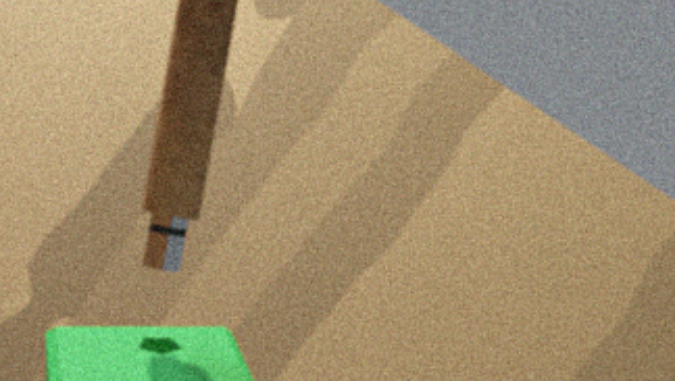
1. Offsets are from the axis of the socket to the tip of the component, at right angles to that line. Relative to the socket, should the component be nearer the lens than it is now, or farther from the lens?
Nearer
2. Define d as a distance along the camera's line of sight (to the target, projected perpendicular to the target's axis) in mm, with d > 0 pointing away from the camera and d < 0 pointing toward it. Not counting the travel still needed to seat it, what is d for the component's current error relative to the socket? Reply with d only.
2
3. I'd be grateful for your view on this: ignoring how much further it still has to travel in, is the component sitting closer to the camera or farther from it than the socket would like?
farther
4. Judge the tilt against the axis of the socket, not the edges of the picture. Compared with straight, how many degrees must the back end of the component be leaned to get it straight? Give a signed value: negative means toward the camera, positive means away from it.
-15°
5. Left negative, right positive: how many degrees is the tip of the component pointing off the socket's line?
-8°
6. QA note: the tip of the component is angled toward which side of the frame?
Left
